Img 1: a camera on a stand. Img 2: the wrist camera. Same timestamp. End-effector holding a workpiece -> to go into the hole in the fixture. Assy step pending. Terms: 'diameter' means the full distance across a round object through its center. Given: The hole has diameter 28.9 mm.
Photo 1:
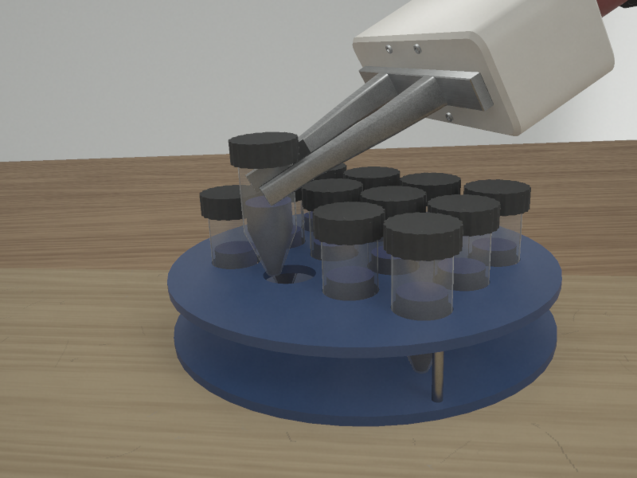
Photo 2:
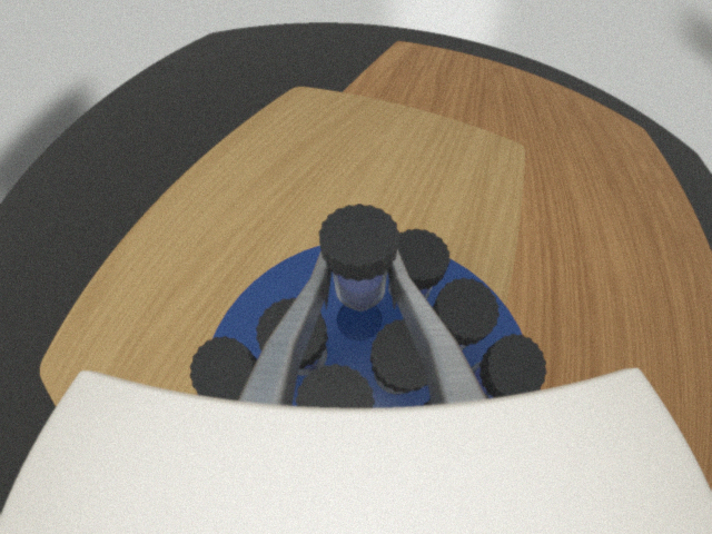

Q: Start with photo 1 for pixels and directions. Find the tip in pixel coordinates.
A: (274, 273)

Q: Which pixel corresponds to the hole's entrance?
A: (289, 273)

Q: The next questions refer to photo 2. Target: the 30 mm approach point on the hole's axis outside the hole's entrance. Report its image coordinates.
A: (359, 298)

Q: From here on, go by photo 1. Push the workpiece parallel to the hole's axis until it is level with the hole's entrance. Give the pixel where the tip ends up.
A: (274, 275)

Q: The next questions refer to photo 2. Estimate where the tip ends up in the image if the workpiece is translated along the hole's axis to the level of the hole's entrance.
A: (360, 307)

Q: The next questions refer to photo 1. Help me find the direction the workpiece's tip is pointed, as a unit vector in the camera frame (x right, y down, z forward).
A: [0.05, 0.94, 0.33]

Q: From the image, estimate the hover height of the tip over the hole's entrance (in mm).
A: 0.9 mm

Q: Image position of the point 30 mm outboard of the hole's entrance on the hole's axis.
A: (286, 220)

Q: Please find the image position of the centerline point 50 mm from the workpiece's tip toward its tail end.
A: (266, 183)

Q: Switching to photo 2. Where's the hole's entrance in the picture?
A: (359, 319)

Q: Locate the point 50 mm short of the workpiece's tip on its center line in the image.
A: (359, 263)

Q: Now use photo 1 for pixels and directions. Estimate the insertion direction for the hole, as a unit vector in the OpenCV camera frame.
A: [0.04, 0.95, 0.30]

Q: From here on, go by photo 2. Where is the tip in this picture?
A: (360, 306)
